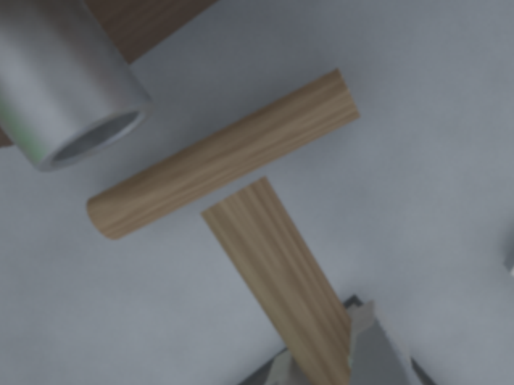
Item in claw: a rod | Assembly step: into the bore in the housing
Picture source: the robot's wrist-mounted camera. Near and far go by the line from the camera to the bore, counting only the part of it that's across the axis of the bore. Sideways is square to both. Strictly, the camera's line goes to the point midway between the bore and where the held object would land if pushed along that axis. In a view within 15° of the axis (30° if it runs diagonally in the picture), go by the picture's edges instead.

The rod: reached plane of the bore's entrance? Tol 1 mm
No
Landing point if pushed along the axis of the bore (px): x=165, y=97
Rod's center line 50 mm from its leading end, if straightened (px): x=342, y=352
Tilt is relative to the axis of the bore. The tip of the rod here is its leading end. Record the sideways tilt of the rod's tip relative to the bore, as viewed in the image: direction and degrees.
Right, 3°
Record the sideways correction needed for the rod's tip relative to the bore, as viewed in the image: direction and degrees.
Left, 3°
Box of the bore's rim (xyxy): [53, 112, 142, 164]
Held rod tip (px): x=232, y=194
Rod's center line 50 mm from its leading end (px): x=335, y=358
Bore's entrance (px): x=99, y=138
